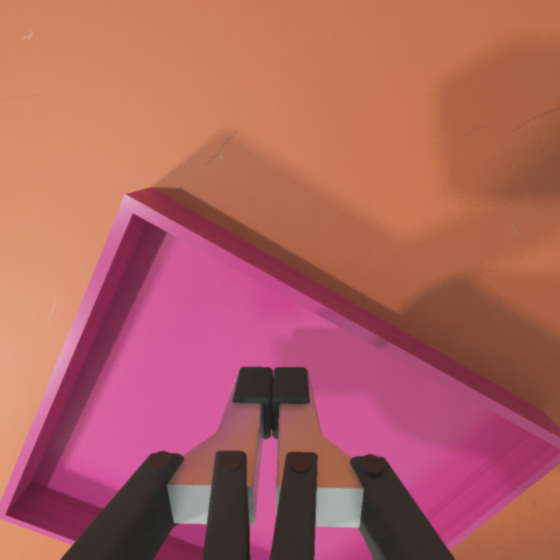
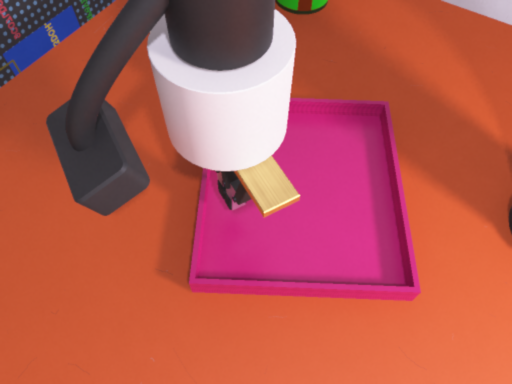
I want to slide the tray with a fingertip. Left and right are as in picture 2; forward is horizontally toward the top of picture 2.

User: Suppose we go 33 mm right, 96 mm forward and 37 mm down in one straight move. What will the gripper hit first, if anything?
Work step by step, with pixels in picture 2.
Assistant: Path of the gripper's tip: (232, 196) to (270, 132)
Height above the table: 32 mm to -5 mm
After 85 mm, a finger hits the tray at (252, 139).
Answer: The tray
